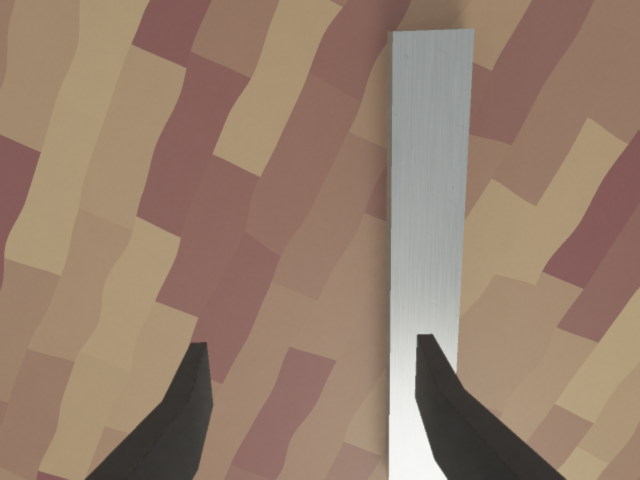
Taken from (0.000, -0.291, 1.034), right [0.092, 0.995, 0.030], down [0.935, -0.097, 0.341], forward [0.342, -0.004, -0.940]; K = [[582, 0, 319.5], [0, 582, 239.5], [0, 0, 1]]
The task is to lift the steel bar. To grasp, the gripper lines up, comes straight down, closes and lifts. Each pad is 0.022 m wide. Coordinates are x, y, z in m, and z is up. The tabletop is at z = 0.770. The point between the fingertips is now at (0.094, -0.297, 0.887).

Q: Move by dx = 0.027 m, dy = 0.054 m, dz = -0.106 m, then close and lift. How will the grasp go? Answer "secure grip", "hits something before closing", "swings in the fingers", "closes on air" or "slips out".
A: secure grip

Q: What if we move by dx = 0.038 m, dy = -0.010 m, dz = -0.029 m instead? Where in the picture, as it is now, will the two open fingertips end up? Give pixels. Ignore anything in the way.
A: (211, 421) and (377, 415)

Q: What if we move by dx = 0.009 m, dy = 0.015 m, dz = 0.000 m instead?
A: (266, 395) and (467, 387)
